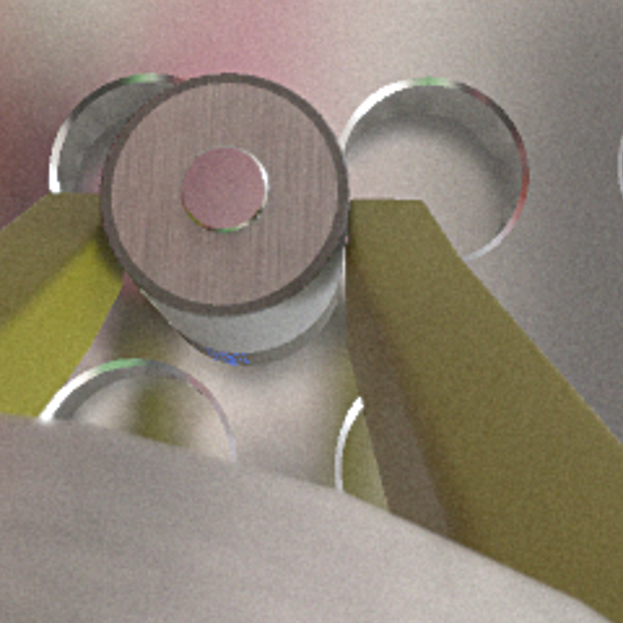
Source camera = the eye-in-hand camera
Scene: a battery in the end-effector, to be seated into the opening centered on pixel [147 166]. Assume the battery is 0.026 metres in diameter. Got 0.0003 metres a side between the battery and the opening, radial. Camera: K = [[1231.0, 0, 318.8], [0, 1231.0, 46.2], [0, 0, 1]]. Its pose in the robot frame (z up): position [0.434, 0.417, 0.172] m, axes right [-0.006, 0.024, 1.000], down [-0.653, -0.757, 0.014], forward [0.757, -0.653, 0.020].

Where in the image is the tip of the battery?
[250, 271]
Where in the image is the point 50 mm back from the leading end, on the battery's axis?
[224, 190]
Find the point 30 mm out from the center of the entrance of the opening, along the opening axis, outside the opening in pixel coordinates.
[121, 107]
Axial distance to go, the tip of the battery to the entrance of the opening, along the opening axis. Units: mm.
0 mm
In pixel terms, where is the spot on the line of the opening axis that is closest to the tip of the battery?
[147, 165]
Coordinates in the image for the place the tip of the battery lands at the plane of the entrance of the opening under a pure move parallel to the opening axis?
[250, 272]
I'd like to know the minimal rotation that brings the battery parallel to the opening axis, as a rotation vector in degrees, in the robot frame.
[1, 1, 0]
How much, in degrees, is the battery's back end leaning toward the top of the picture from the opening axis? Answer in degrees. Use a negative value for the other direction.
0
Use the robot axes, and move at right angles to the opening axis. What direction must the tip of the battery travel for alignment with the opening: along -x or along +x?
+x
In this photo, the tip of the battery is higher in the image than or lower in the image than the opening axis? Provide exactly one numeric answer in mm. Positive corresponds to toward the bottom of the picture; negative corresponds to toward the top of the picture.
15
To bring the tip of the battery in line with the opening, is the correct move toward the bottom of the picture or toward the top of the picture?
Up
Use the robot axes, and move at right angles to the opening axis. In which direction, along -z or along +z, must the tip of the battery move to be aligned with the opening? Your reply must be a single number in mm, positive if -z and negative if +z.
15
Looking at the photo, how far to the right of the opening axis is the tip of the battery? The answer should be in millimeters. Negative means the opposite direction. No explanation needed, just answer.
15
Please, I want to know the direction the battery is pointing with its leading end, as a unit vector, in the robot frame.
[0.49, -0.87, 0.02]
